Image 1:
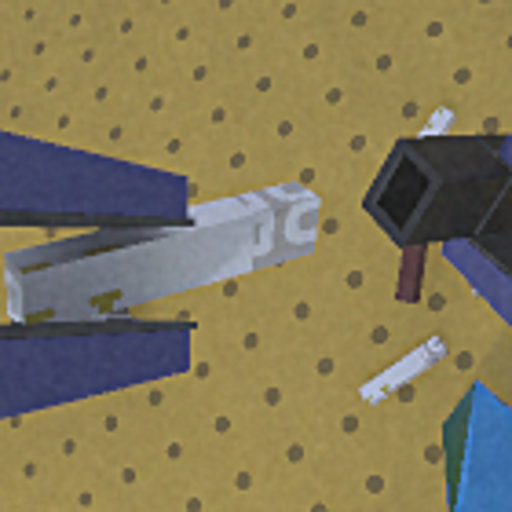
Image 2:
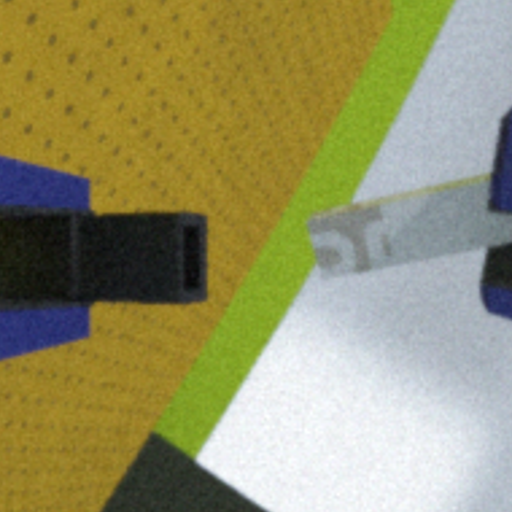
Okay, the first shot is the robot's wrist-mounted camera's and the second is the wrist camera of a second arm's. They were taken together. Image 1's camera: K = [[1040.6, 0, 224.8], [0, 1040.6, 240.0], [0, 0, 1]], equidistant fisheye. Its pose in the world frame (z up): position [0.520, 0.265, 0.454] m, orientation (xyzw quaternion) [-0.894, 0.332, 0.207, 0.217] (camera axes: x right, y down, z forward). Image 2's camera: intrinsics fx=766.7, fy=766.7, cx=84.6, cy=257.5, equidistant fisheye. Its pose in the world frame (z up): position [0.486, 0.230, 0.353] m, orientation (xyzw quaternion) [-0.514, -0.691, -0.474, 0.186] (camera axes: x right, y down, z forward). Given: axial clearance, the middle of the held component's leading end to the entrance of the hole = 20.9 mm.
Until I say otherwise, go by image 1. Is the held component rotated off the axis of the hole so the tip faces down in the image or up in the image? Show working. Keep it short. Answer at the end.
Tip at (305, 217)
30 mm back along its center line: (121, 266)
If it were straight, that would be at (133, 236)
The difference has a component of 29.3 px down in the image
At about 7.72 px/mm, that's 29.3 / 7.72 = 3.8 mm
Its back end leans asin(3.8 / 30) = 7° that way, so its tip points up in the image
Final answer: up

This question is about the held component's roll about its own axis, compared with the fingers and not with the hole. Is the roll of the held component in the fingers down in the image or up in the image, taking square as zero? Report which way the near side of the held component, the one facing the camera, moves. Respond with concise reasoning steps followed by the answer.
Across its tip, its midline runs from (302, 244) to (307, 189)
Square in the fingers, that would run from (311, 247) to (298, 186)
So it's rolled about 29° down in the image
Final answer: down

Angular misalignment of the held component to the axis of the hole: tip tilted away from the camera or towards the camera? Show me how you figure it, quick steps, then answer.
Tip at (305, 217)
30 mm back along its center line: (121, 266)
If it were straight, that would be at (133, 236)
The difference has a component of 18.4 px away from the camera
At about 4.22 px/mm, that's 18.4 / 4.22 = 4.4 mm
Its back end leans asin(4.4 / 30) = 8° that way, so its tip points towards the camera
Final answer: towards

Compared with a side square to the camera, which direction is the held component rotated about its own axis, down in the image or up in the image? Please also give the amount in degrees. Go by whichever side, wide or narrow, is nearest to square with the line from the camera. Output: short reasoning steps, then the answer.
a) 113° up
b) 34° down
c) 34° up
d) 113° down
Across its tip, its midline runs from (302, 244) to (307, 189)
Square to the camera, that would run from (313, 247) to (296, 186)
So it's rolled about 34° down in the image
Final answer: b

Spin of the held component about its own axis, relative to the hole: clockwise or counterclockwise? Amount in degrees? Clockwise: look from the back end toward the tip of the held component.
17° counterclockwise

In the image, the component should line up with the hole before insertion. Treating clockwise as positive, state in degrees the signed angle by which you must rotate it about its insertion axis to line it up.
+17°
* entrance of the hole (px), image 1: (400, 192)
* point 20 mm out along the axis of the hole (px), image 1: (309, 201)
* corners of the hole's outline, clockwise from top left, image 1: (401, 154), (427, 182), (398, 230), (373, 202)
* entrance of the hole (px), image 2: (193, 258)
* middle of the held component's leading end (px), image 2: (317, 245)
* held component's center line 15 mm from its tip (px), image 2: (415, 225)
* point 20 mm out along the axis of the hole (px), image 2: (314, 258)
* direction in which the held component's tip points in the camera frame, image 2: [-0.84, 0.19, 0.51]
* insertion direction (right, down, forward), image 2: [-0.85, 0.00, 0.53]
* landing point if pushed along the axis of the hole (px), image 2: (190, 246)
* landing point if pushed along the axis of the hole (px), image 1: (400, 206)
